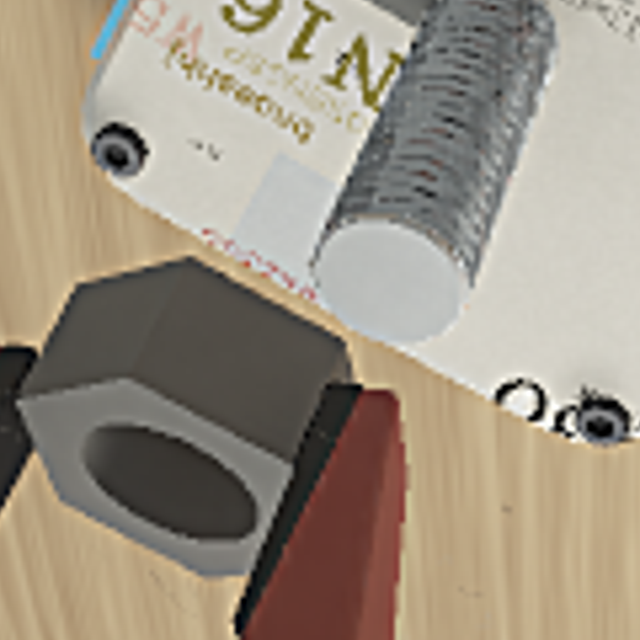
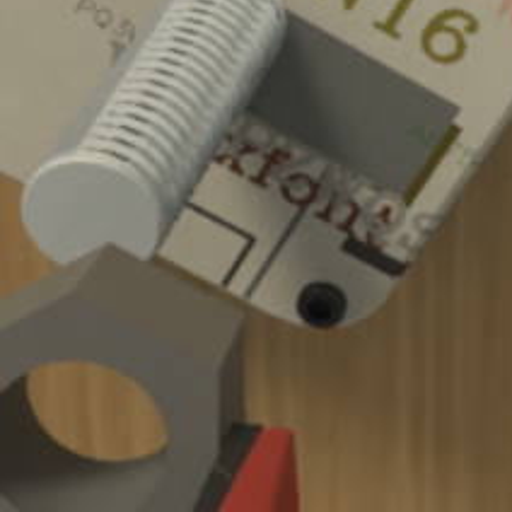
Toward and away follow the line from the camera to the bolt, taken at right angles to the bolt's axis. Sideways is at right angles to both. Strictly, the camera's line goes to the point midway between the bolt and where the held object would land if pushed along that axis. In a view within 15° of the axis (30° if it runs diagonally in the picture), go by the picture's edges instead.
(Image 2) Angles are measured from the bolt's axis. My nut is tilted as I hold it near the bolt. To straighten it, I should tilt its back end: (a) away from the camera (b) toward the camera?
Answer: a
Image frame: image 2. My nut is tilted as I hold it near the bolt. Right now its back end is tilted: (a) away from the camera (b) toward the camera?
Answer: b
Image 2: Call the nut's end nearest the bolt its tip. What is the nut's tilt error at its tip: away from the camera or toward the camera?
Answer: The tip is off by 15° away from the camera.
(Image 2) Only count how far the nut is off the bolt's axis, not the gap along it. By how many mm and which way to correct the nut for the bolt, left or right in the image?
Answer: 8 mm left
